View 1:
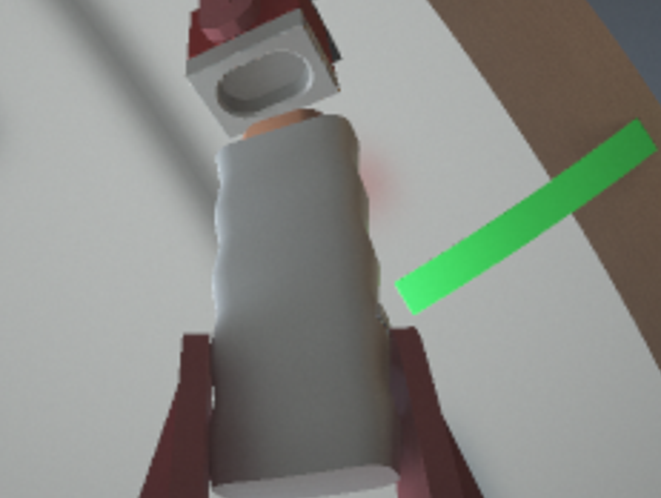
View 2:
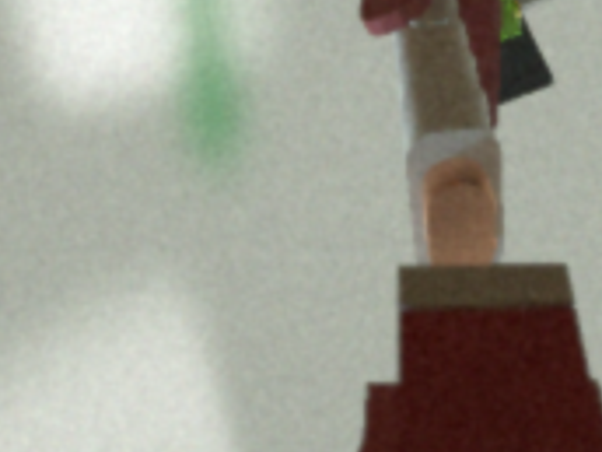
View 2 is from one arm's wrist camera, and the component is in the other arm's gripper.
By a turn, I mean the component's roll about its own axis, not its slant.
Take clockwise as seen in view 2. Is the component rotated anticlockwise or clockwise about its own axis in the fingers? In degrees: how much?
Clockwise, 23°
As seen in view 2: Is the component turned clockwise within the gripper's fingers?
Yes
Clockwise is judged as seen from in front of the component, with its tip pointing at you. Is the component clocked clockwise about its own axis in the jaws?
Yes
